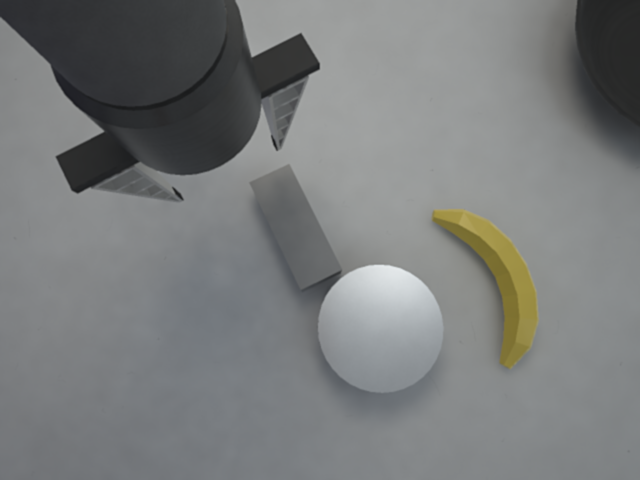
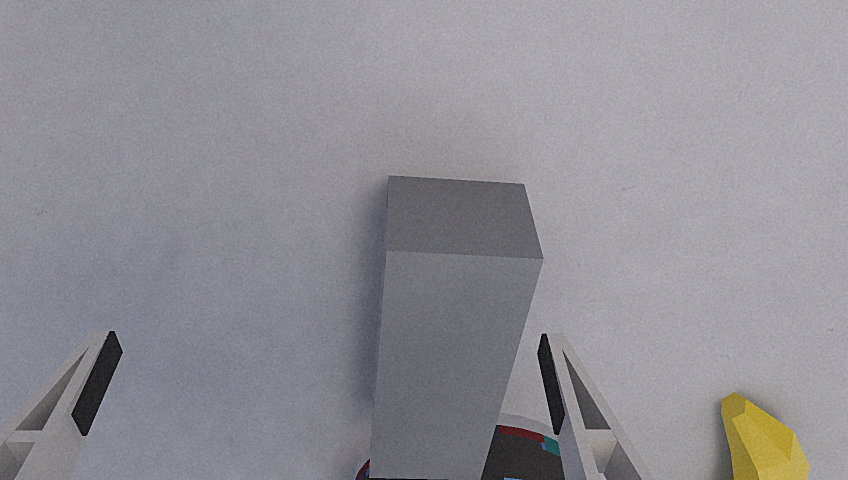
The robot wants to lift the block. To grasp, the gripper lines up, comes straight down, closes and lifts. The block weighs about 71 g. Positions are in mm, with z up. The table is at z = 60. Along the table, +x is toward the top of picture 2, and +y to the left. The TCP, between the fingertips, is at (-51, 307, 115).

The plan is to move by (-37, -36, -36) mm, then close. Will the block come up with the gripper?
Yes.
